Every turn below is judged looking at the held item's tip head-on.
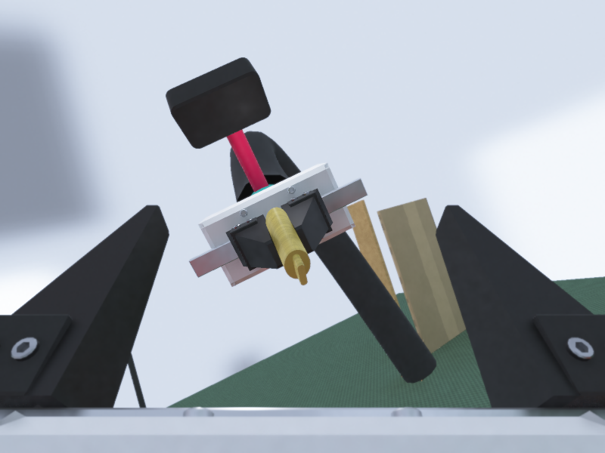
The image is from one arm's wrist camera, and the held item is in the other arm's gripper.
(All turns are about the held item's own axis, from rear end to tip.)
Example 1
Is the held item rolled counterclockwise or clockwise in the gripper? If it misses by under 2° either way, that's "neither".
clockwise
